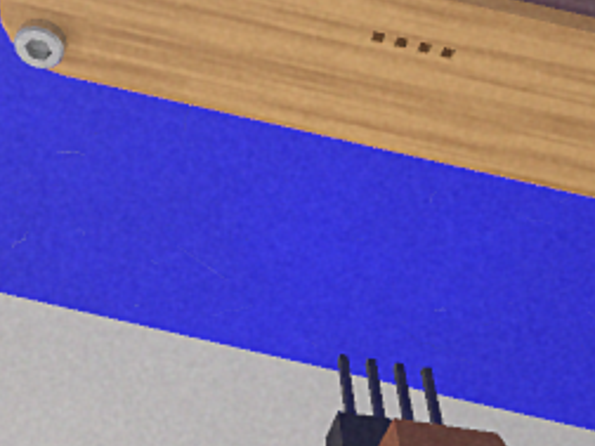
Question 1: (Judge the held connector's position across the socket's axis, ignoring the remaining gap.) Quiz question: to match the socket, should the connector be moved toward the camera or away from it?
Toward it

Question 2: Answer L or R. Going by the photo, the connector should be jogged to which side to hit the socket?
R

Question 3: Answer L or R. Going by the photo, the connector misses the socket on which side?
L

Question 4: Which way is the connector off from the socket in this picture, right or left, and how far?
Left, 0.9 mm

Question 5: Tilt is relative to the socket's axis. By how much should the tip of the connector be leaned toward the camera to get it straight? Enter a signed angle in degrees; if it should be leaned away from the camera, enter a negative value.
6°

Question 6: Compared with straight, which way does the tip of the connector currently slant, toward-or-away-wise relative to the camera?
Away from the camera

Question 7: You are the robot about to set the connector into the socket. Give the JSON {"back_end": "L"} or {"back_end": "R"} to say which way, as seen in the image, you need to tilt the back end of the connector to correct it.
{"back_end": "L"}

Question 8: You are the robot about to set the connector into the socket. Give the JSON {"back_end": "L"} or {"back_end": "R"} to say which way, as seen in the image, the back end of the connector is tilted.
{"back_end": "R"}

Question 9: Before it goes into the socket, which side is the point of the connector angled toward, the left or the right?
It's angled toward the left.
